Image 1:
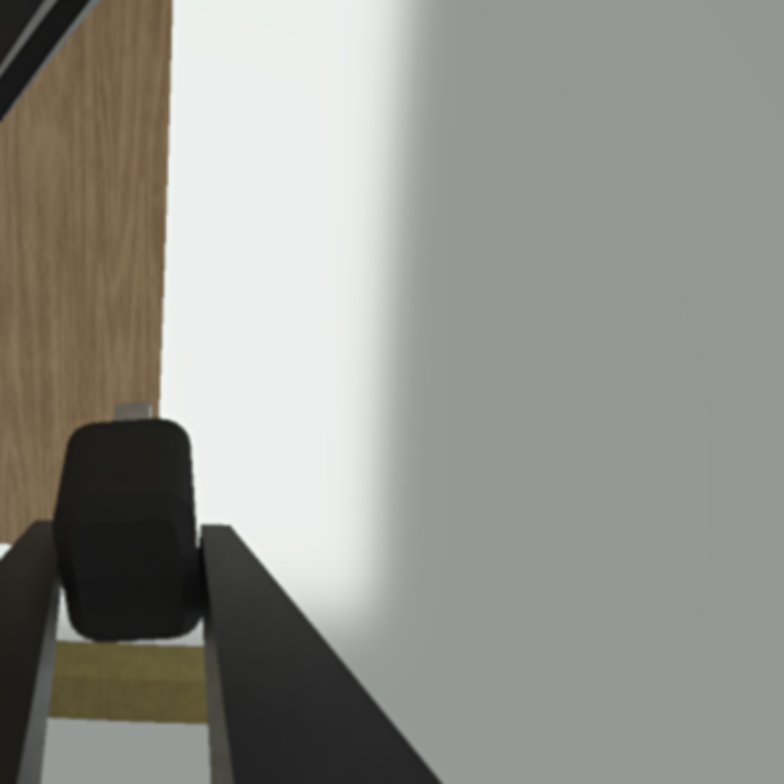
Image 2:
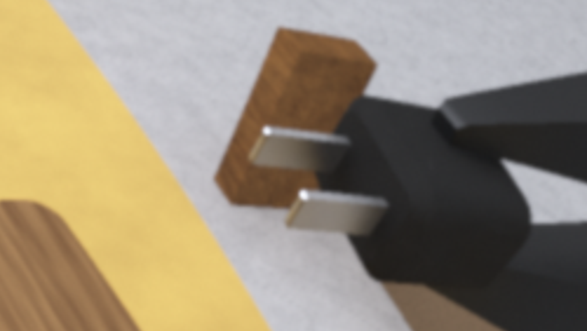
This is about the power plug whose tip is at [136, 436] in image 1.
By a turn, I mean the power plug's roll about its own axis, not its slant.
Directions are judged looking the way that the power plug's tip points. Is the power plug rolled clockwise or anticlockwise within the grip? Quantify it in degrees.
Anticlockwise, 7°
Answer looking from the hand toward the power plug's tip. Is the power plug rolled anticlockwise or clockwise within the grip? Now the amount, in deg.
Anticlockwise, 7°
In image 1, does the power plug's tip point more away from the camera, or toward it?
Away
